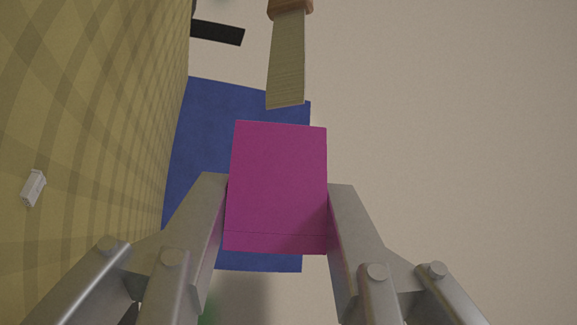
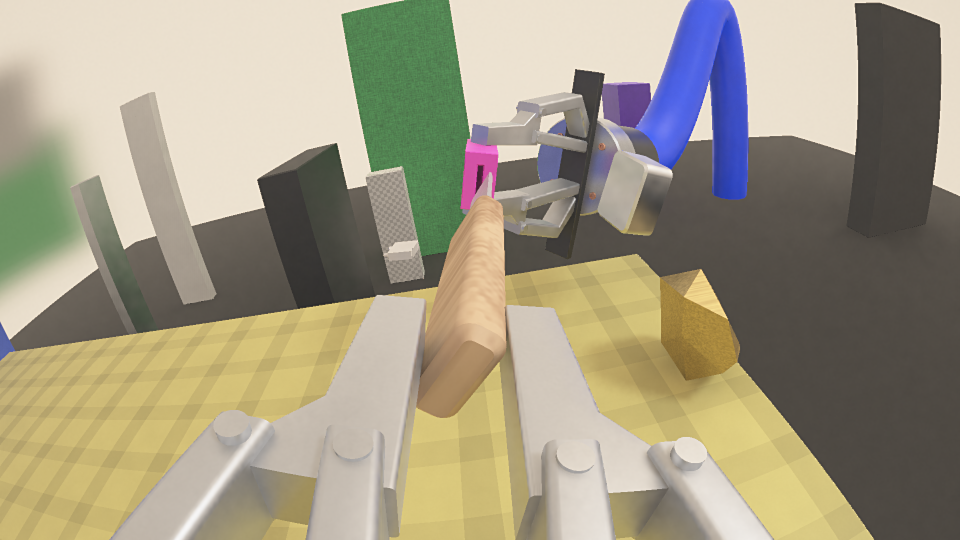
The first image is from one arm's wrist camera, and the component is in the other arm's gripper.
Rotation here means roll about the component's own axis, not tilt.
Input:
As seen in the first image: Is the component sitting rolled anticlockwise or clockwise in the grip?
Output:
Anticlockwise

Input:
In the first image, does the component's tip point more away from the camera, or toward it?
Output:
Toward

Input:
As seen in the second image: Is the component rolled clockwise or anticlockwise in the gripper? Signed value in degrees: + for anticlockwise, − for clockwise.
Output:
-25.8
